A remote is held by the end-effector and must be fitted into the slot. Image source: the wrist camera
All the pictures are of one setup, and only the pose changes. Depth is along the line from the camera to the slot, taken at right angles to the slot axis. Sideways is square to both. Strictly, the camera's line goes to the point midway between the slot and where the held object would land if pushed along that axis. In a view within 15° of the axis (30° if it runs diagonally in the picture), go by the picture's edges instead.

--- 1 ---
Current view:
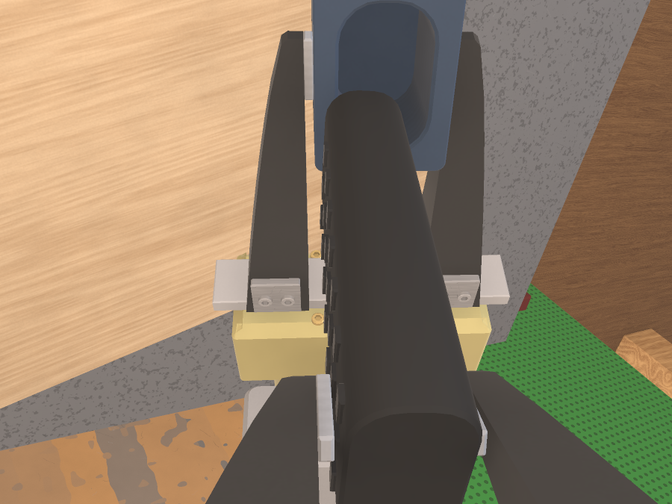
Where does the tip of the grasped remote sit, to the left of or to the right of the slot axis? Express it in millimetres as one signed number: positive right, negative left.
-9
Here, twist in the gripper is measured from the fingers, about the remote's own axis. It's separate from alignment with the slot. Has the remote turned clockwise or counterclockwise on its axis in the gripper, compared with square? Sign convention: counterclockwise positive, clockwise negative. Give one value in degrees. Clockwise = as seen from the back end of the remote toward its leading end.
-3
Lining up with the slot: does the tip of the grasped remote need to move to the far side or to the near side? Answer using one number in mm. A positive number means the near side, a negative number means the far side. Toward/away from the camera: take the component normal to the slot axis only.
14
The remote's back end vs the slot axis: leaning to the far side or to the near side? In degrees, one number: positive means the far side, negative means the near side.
0

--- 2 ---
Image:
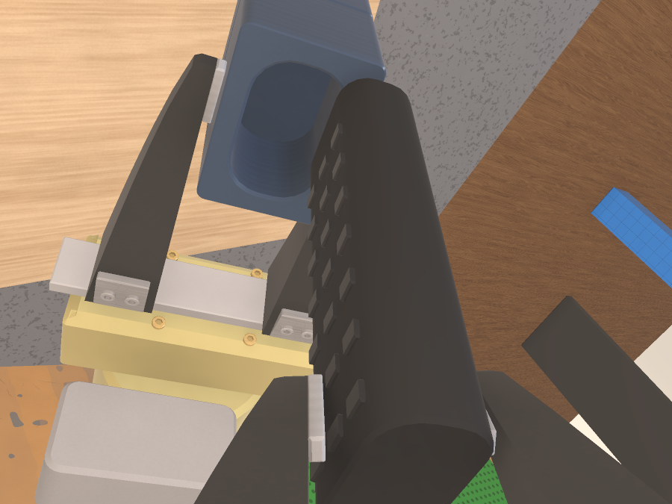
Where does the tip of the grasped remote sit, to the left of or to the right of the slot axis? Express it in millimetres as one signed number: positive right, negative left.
18
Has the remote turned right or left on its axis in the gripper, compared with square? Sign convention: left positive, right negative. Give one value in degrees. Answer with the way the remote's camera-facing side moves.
-19
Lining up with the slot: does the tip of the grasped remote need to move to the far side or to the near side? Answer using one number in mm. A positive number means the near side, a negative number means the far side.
2
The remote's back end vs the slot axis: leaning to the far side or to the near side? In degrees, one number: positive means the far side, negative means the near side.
-1

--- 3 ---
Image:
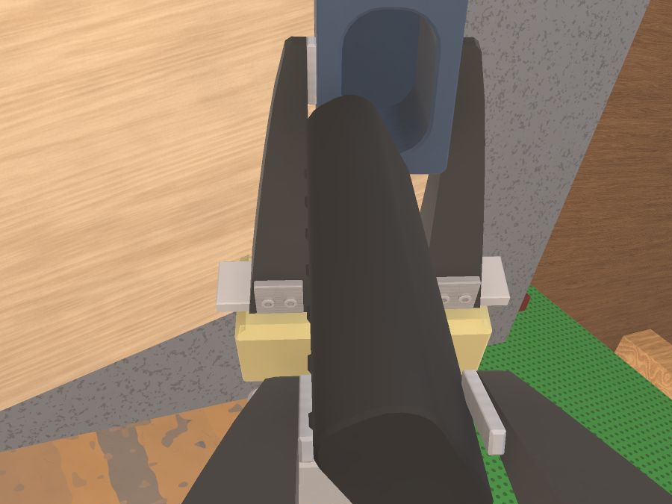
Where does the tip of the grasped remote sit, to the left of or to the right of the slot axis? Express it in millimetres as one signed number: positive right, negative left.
-10
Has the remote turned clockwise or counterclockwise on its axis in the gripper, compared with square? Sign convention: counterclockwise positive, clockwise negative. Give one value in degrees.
28
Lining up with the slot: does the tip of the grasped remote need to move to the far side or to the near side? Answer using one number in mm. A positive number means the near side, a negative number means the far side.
13
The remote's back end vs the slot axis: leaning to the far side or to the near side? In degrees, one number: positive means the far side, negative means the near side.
-1

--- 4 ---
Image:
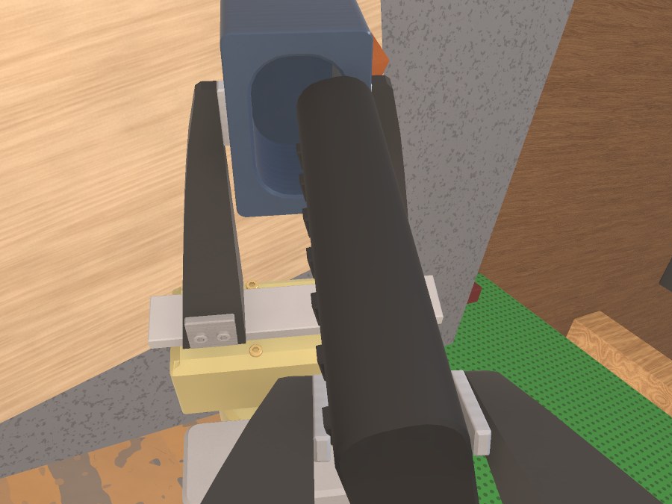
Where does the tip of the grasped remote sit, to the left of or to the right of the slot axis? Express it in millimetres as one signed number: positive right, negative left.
10
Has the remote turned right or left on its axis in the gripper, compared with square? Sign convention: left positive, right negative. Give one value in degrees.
13
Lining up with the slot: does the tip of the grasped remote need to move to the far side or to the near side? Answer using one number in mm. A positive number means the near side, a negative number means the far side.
3
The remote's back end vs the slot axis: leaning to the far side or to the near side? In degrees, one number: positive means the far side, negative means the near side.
3

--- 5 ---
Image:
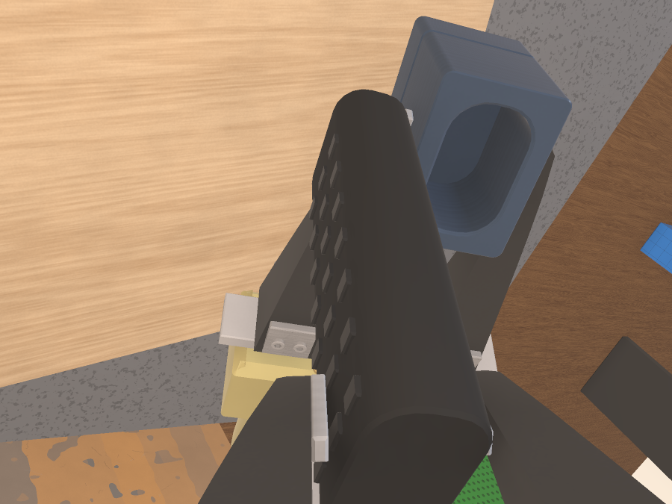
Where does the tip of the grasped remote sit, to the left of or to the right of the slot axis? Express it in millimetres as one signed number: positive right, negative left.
-27
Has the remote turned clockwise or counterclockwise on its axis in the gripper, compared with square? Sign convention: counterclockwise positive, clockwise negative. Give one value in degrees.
-16
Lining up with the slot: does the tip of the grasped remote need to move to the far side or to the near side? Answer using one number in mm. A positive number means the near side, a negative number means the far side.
-19
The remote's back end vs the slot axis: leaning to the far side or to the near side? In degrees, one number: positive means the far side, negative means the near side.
2

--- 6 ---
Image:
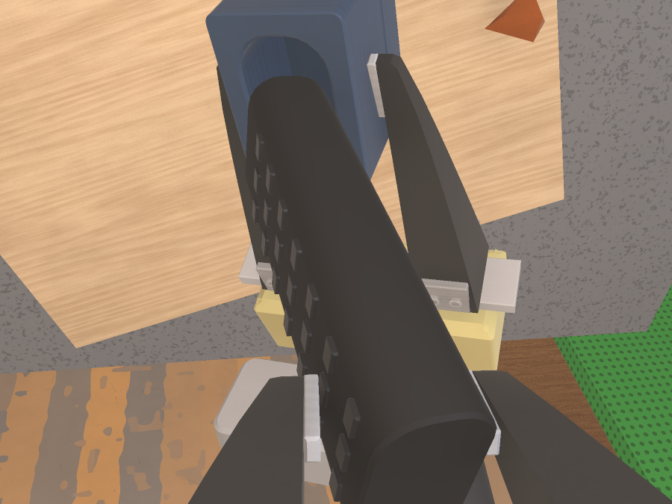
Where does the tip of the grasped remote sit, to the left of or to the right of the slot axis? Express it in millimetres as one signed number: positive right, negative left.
2
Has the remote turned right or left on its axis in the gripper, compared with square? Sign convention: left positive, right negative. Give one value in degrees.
-7
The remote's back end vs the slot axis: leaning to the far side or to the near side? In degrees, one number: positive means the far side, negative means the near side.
-19

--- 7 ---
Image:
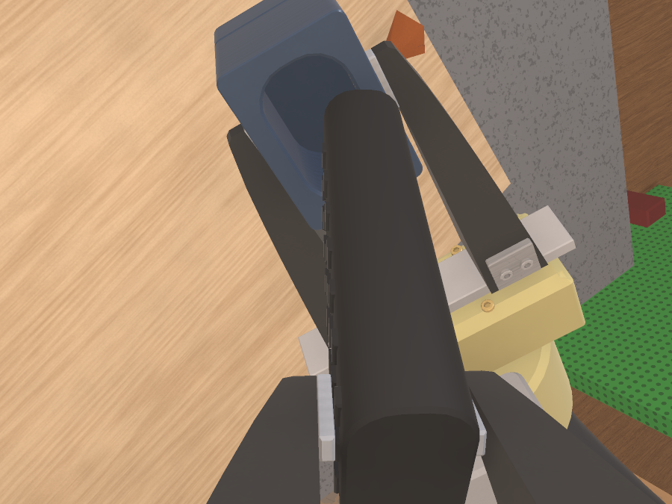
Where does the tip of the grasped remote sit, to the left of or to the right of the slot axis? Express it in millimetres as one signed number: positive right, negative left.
6
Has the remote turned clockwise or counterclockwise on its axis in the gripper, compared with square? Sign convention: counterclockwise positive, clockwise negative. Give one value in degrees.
0
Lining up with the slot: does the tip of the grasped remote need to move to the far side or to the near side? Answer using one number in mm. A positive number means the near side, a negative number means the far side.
6
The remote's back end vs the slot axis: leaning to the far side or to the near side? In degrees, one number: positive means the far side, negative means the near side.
2

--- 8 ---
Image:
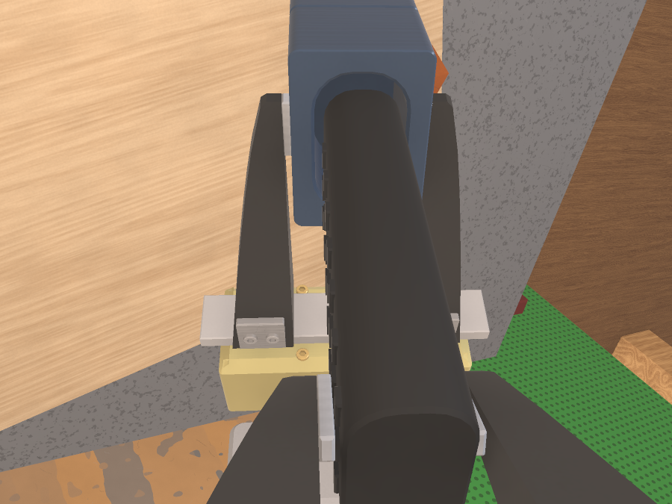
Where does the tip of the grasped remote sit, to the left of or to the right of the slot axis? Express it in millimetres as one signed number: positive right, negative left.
0
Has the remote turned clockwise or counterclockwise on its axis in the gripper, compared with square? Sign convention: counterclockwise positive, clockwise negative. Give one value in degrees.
0
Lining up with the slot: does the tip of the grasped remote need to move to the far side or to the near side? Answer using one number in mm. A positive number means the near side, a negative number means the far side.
0
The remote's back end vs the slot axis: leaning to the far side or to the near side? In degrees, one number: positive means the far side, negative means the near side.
0
